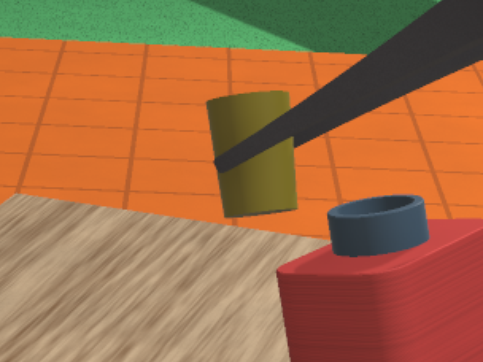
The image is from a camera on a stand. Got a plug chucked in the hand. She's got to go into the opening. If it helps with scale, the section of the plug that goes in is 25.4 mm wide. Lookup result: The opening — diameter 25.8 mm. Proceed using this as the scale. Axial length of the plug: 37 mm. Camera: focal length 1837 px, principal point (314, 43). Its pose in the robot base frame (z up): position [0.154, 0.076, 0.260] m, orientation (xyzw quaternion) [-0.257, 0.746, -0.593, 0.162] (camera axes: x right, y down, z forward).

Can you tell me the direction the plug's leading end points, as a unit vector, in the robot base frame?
[-0.36, 0.20, -0.91]
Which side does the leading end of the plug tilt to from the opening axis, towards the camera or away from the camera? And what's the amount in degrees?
Towards, 13°
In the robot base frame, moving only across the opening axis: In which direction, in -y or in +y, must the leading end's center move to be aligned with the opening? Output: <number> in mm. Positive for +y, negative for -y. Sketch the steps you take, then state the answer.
Move right ≈ 36.4 mm, along [-0.77, -0.60, 0.21]
Move away from the camera ≈ 9.3 mm, along [0.58, -0.80, -0.16]
y: 36.4 × -0.6 + 9.3 × -0.8 = -29.3 mm
Answer: -29.3
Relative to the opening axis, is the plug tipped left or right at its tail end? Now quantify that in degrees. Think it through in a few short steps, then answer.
Leading end at (261, 213)
30 mm back along its center line: (250, 119)
If it were straight, that would be at (246, 120)
The difference has a component of 3.3 px right
At about 3.15 px/mm, that's 3.3 / 3.15 = 1.0 mm
Its tail end leans asin(1.0 / 30) = 2° that way, so its leading end points left
Answer: Right, 2°
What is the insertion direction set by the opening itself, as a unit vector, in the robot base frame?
[-0.26, 0.00, -0.96]
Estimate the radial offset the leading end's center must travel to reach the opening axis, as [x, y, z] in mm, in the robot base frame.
[-22.6, -29.4, 6.2]
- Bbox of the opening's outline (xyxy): [335, 196, 414, 215]
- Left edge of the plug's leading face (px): (224, 217)
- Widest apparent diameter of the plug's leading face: 74 px
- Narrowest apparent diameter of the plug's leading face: 4 px
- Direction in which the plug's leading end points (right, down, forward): [0.12, 0.98, -0.14]
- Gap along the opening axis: 4.9 mm
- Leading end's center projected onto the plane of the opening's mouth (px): (263, 228)
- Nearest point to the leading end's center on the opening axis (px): (372, 190)
